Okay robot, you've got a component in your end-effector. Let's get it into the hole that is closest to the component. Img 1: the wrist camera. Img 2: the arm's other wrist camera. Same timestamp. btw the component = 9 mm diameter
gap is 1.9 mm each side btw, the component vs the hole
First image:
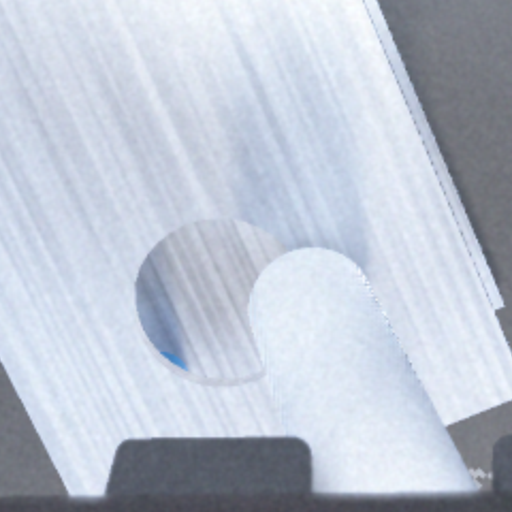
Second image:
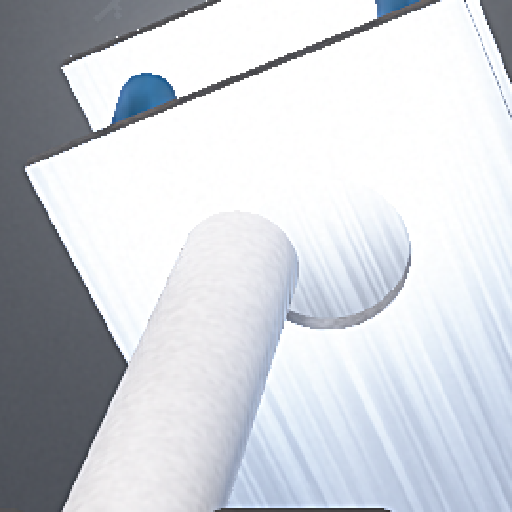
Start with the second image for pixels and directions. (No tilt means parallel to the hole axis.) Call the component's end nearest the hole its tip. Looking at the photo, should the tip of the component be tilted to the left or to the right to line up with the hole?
To the left.

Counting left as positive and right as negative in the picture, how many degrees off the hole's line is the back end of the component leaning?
7°

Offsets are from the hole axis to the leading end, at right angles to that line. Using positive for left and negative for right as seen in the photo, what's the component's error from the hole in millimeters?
+6 mm

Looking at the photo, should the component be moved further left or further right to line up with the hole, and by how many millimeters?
Further right, 6 mm
